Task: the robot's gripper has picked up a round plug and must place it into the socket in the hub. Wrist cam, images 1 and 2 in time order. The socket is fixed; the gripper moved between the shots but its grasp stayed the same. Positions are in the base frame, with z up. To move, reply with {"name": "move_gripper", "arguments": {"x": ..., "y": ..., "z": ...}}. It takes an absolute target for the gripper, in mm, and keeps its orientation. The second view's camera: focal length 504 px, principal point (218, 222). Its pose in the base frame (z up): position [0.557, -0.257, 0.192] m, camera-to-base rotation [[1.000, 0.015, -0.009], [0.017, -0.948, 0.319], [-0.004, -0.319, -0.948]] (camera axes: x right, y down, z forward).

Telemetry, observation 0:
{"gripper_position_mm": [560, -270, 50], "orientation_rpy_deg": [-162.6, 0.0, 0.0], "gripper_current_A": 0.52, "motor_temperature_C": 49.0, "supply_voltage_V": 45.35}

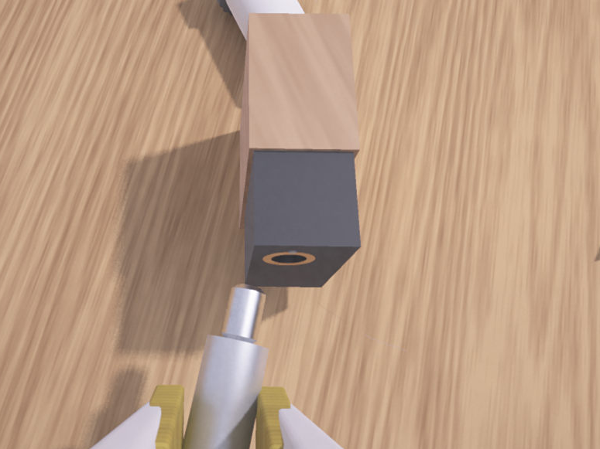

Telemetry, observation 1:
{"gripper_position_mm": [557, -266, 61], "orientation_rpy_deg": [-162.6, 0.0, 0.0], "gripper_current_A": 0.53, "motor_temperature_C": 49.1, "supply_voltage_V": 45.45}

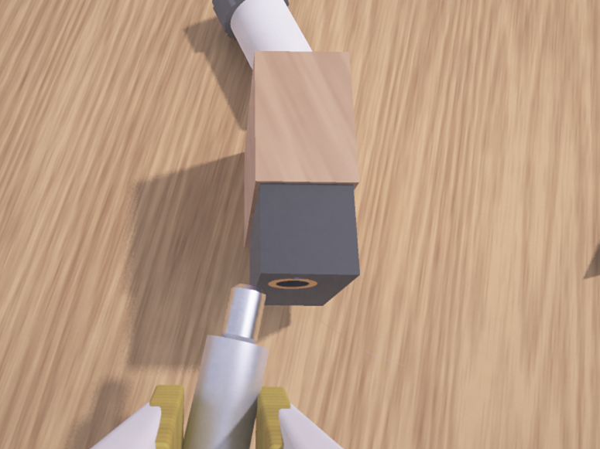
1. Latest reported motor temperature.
49.1 C
